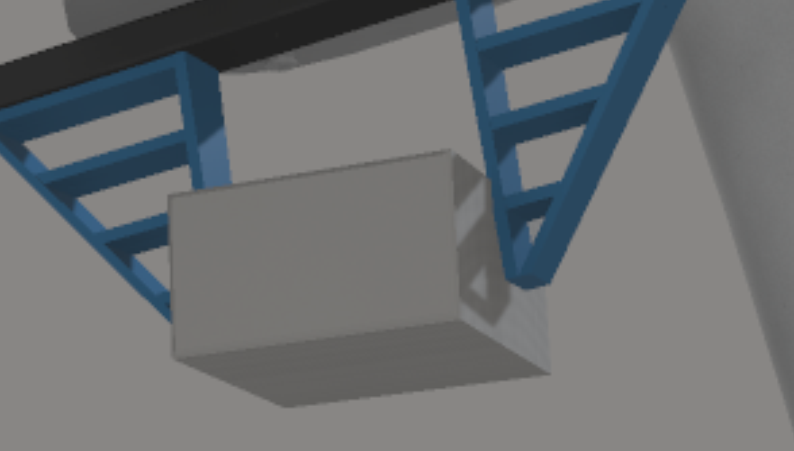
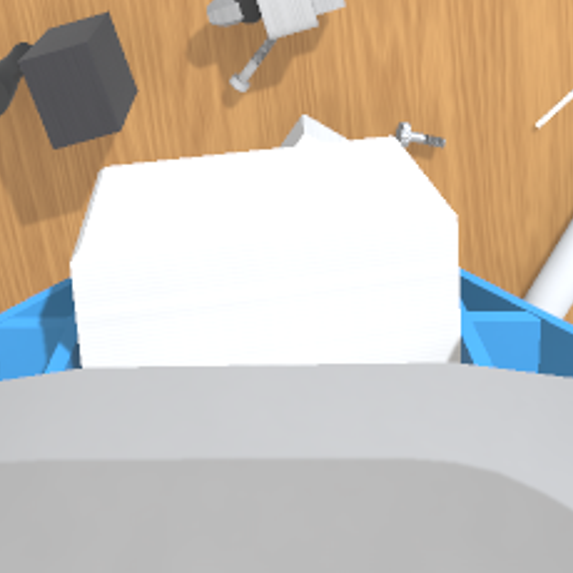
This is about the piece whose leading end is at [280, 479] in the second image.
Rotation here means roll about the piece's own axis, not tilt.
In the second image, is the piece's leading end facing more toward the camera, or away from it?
away
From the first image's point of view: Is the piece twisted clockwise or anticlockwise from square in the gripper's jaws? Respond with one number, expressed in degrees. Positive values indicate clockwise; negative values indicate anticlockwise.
6
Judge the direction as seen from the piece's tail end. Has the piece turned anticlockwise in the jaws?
yes
